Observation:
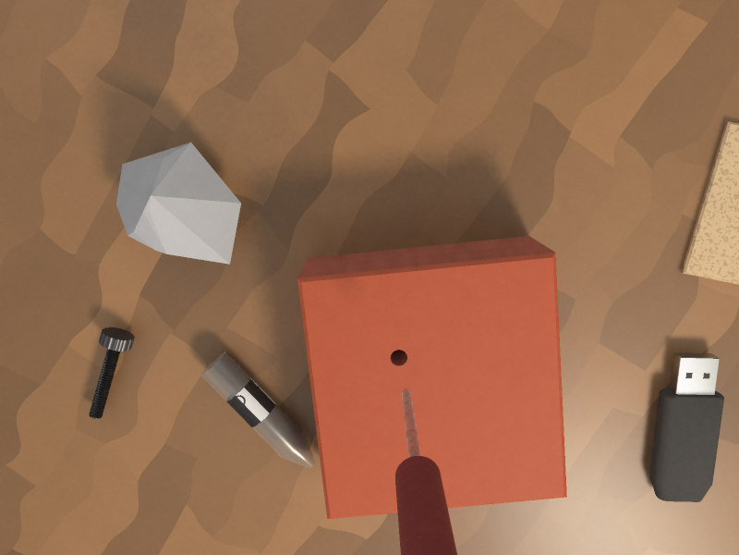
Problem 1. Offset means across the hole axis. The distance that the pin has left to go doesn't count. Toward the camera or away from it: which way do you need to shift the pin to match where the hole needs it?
Toward

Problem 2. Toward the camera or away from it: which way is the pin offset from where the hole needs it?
Away
